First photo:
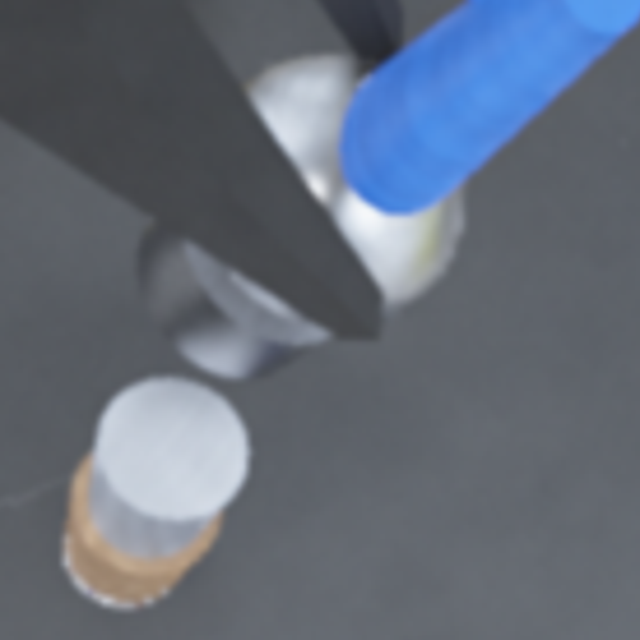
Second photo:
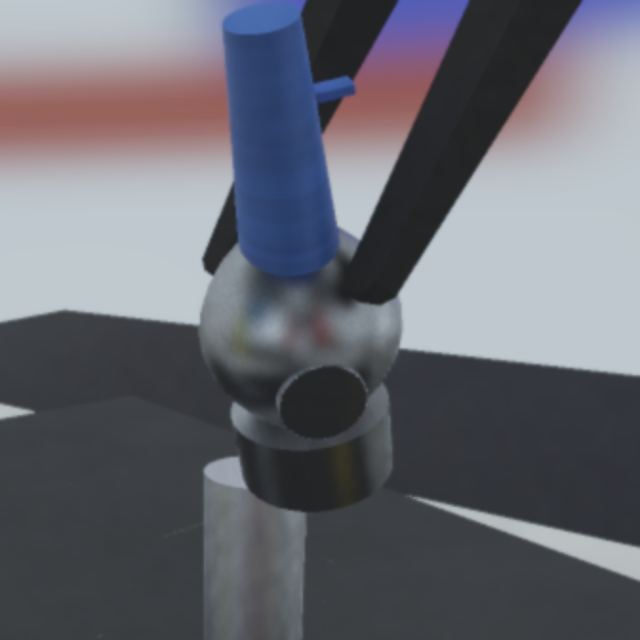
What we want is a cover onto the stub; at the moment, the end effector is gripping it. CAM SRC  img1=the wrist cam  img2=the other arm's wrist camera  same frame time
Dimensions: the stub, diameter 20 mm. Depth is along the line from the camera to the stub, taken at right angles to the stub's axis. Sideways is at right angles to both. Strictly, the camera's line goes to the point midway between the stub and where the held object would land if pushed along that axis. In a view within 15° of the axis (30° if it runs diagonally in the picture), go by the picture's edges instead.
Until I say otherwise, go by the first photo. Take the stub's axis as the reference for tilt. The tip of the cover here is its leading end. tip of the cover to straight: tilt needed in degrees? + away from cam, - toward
+15°
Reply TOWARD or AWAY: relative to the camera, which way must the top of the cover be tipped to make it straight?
TOWARD
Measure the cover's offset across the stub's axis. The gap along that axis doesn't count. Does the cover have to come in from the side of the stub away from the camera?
Yes
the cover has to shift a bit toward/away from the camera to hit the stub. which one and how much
toward, 21.4 mm
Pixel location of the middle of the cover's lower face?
(225, 290)
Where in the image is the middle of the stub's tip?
(174, 448)
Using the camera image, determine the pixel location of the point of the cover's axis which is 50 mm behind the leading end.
(447, 103)
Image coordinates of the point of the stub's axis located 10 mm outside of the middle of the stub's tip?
(181, 433)
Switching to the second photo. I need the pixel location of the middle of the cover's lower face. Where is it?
(315, 464)
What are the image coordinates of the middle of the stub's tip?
(255, 471)
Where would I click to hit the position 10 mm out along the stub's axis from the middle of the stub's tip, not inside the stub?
(256, 422)
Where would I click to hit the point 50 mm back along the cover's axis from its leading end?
(282, 193)
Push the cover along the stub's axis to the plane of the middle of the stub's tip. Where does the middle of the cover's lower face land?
(313, 508)
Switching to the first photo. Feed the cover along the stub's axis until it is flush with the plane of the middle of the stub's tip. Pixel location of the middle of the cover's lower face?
(217, 308)
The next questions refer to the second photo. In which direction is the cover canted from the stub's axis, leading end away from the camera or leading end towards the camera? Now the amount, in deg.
away, 20 degrees
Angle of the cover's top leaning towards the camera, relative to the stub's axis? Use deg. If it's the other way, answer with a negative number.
20
